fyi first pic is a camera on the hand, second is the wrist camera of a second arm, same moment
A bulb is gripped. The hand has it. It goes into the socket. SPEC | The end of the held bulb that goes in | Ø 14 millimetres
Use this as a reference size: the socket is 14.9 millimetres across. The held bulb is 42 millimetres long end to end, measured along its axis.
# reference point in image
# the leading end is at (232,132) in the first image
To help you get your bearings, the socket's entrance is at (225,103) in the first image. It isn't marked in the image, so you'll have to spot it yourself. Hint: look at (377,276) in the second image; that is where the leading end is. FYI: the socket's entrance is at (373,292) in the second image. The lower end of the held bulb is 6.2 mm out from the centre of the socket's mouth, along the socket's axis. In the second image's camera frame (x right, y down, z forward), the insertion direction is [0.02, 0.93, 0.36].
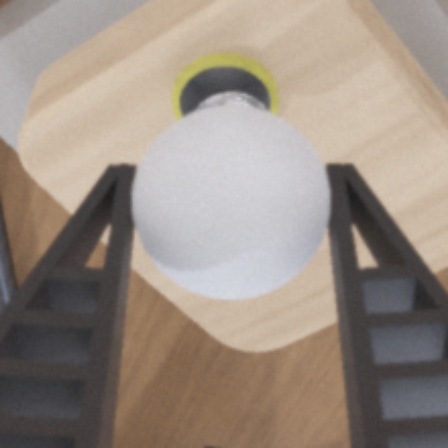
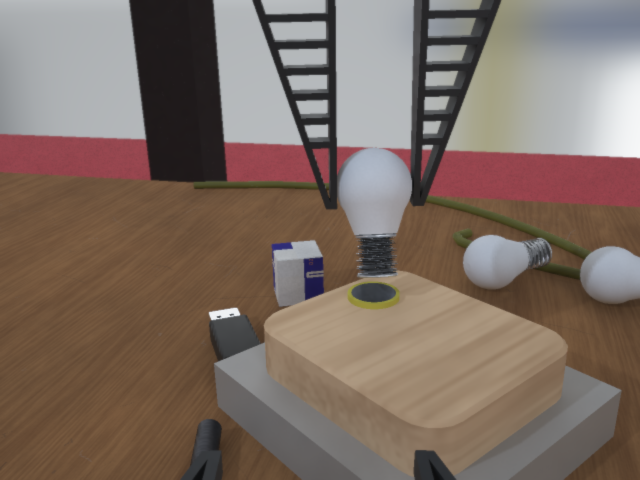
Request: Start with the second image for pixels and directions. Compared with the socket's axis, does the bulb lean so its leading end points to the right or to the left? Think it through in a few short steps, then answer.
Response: Leading end at (377,276)
30 mm back along its center line: (373,185)
If it were straight, that would be at (378,188)
The difference has a component of 5.1 px to the left
At about 3.14 px/mm, that's 5.1 / 3.14 = 1.6 mm
Its tail end leans asin(1.6 / 30) = 3° that way, so its leading end points to the right
Answer: right

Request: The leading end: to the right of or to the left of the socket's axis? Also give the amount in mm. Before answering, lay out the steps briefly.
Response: Leading end at (377,276), socket at (373,292)
Gap along the axis ≈ 6.2 mm
Pushed straight in, it lands at (377,293)
Its miss has a component of 3.8 px to the right
Scale that way ≈ 3.01 px/mm
Offset = 3.8 / 3.01 = 1.3 mm
Answer: right, 1.3 mm

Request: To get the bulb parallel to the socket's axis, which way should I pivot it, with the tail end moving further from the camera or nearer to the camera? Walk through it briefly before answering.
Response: If it were straight, the bulb would be seen about 66° from end-on
It's seen about 86° from end-on
Its tail end leans 86 - 66 = 20° further from the camera, so its leading end points nearer to the camera
Answer: nearer

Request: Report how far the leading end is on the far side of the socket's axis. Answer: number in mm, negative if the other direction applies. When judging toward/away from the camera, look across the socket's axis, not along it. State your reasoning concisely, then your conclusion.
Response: The second image: leading end at (377,276), socket at (373,292)
The first image: leading end at (232,132), socket at (225,103)
Let g be the gap along the axis, d the offset away from the second image's camera, and s the offset to the right in the second image
s ≈ 1.3 mm
In the second image it looks 5.2 mm out along the axis: 0.9 g + 0.43 d = 5.2
In the first image it looks 4.5 mm out along the axis: 0.59 g - 0.8 d + 0.11 s = 4.5
Solving: g = 6.2 mm, d = -0.9 mm
Answer: -0.9
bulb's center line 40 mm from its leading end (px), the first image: (230,234)
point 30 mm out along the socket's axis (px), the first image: (224,231)
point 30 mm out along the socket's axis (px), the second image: (374,206)
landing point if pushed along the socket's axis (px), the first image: (231,109)
